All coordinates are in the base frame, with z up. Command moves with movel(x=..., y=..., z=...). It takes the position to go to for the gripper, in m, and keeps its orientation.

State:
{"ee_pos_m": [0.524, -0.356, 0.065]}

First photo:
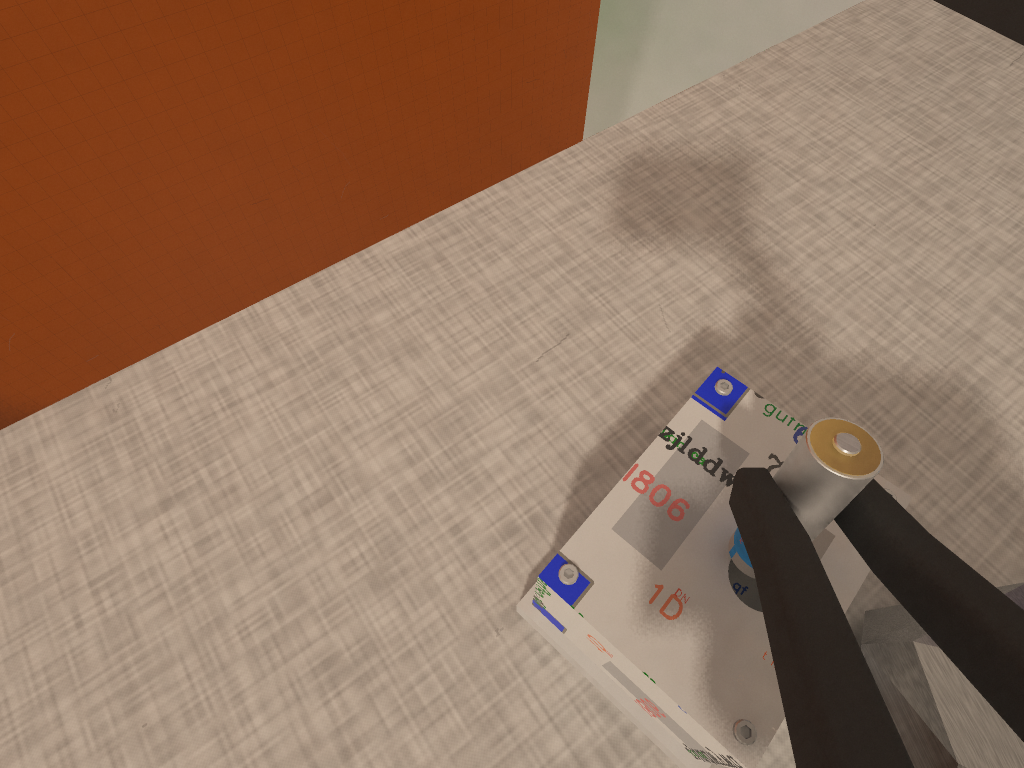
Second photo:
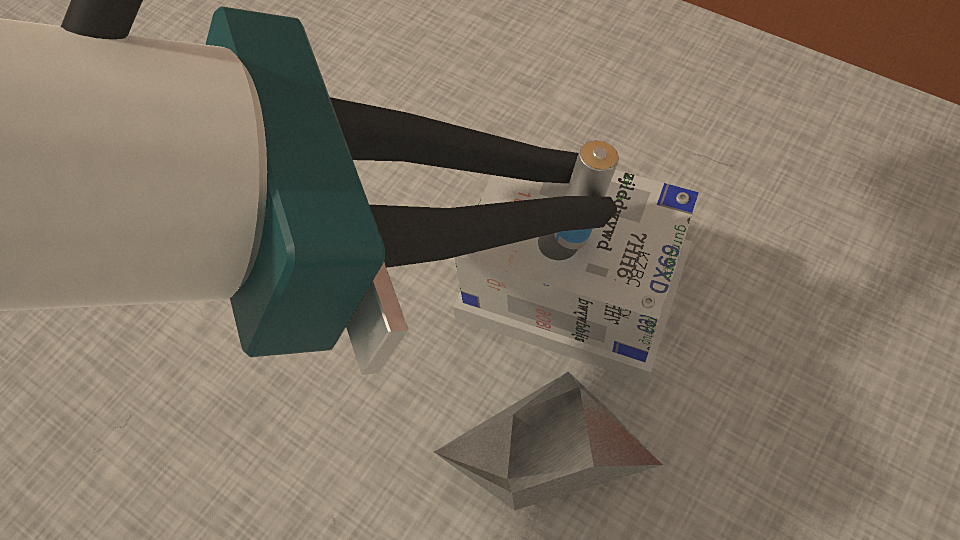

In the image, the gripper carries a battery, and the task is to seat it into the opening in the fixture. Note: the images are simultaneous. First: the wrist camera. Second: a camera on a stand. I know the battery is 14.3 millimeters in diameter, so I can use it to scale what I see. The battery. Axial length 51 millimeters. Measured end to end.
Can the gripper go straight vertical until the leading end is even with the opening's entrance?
movel(x=0.524, y=-0.356, z=0.064)
